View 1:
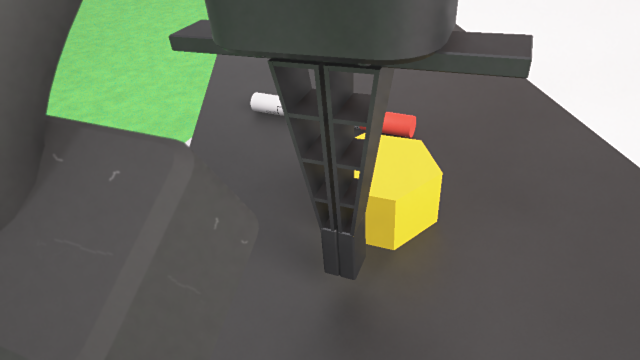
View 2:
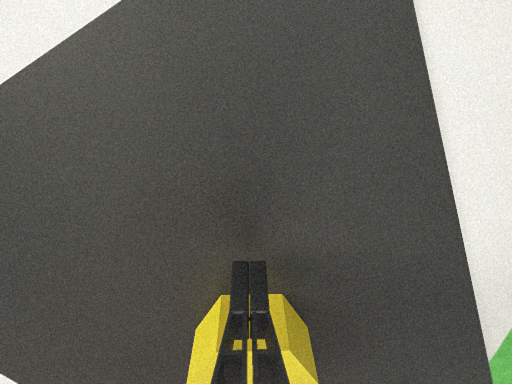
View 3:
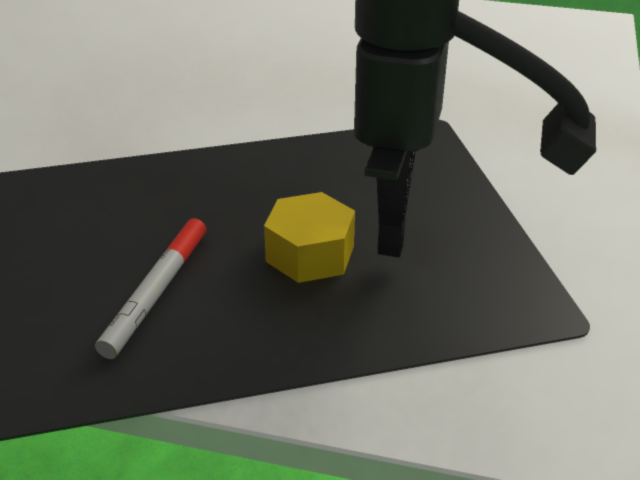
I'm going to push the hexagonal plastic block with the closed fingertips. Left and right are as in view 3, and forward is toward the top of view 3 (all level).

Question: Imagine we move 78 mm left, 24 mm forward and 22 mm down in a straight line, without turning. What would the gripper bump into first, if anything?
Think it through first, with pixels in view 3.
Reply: Path of the gripper's tip: [390, 250] to [286, 253]
Height above the table: 15 mm to -7 mm
After 24 mm, a finger hits the hexagonal plastic block at [347, 254].
Answer: The hexagonal plastic block
